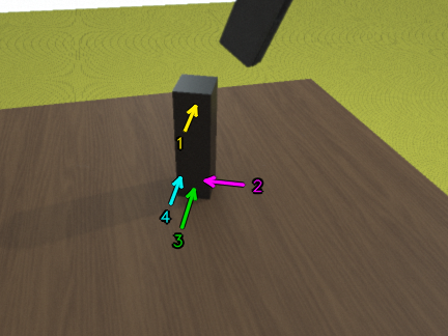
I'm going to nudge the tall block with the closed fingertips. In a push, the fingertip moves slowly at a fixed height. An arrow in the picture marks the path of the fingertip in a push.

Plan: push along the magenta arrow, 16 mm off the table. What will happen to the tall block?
It slides, and turns clockwise by about 30° (seen from above).
